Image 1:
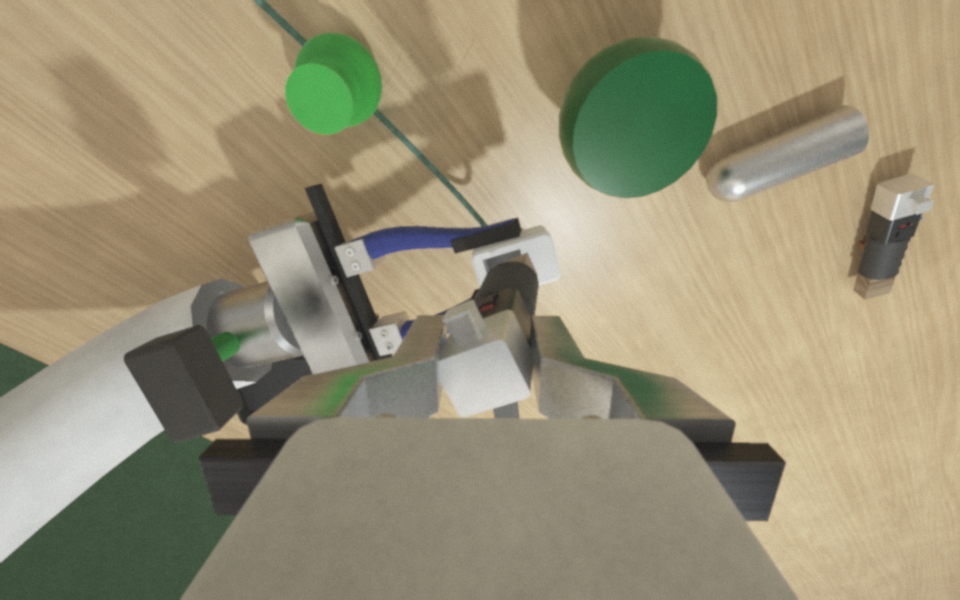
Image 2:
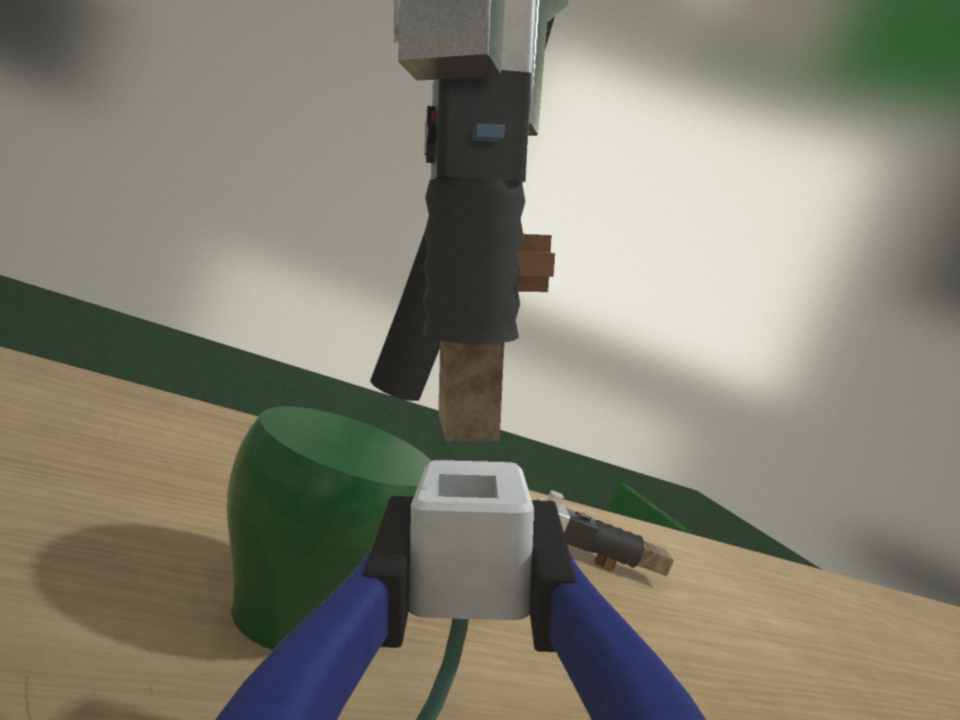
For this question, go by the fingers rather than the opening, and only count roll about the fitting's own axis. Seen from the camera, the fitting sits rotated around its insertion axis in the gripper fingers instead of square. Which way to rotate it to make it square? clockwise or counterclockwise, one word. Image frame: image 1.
clockwise
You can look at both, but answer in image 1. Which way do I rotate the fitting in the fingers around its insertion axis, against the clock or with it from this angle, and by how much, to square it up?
With the clock, 26°
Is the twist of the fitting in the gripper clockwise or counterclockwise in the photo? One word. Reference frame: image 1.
counterclockwise
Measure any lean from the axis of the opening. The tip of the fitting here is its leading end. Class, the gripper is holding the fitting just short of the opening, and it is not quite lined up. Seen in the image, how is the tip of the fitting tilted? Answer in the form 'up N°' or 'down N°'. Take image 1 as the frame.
up 3°
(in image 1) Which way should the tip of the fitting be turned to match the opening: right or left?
Left
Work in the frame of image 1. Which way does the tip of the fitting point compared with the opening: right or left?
Right
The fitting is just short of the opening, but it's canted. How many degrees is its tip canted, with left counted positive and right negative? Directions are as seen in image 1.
-8°
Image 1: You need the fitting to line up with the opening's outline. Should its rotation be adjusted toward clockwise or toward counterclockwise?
It should be adjusted toward clockwise.
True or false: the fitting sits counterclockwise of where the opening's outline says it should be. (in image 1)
True.
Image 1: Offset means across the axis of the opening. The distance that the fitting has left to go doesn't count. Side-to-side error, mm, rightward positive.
5 mm
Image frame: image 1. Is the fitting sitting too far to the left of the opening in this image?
No
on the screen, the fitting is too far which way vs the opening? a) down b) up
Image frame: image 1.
b
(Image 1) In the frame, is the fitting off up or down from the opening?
up
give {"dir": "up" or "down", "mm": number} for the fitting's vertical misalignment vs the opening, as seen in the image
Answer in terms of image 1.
{"dir": "up", "mm": 2}
